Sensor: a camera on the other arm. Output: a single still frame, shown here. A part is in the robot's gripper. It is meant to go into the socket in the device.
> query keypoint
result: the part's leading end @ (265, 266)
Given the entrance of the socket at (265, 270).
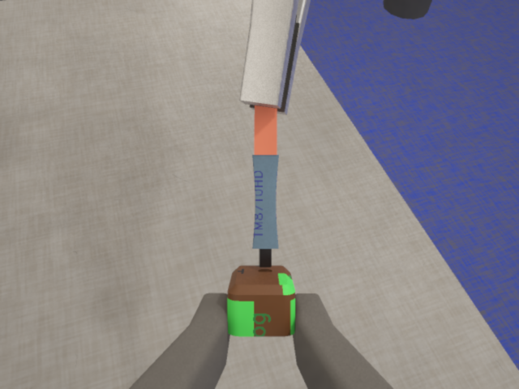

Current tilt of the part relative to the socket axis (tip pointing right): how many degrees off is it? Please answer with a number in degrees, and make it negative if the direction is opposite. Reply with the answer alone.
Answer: 0

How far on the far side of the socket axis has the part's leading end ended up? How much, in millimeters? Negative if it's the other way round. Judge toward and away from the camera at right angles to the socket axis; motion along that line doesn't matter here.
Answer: 0.3

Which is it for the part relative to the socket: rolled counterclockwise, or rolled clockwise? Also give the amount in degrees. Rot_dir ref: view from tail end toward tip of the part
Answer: Hard to tell from this view: somewhere between 5 deg clockwise and 32 deg counterclockwise. I'd look again from closer, or from another side.

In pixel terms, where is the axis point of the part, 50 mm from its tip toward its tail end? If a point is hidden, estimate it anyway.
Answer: (265, 126)

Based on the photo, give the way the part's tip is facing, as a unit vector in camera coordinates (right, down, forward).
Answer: [0.00, 1.00, 0.08]

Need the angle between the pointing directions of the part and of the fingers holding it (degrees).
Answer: 10 deg

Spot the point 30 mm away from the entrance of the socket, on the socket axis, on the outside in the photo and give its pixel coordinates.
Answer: (265, 187)

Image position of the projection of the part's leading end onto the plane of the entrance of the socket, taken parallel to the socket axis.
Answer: (265, 270)

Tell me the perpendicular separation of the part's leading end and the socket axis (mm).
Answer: 0.3 mm
